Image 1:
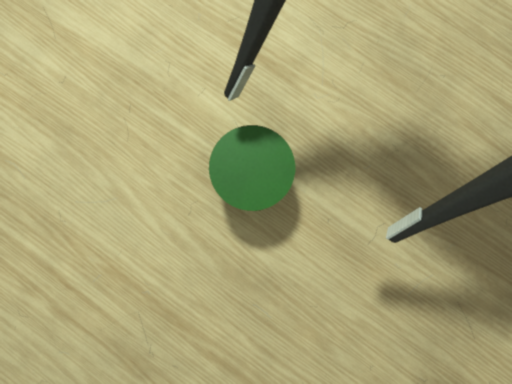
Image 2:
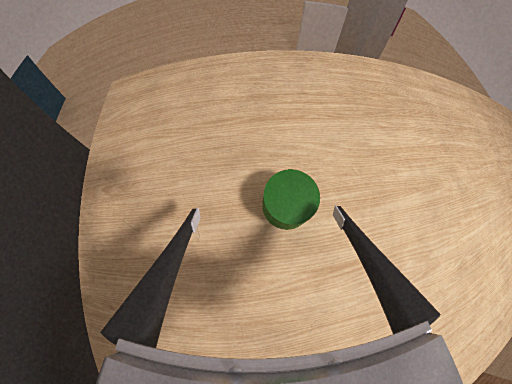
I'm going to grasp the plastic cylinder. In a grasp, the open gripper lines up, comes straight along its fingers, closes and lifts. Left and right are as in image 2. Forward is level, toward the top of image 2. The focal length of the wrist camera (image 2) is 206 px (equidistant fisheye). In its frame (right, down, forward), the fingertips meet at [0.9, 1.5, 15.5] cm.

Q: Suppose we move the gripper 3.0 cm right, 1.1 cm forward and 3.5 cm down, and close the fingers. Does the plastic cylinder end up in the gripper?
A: Yes.

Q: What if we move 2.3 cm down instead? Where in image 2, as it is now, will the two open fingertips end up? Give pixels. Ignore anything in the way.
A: [206, 217] and [324, 215]

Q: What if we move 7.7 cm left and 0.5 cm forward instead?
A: [120, 203] and [235, 203]

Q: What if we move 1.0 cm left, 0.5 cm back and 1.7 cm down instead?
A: [193, 222] and [316, 220]

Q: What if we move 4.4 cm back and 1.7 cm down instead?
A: [203, 268] and [329, 265]
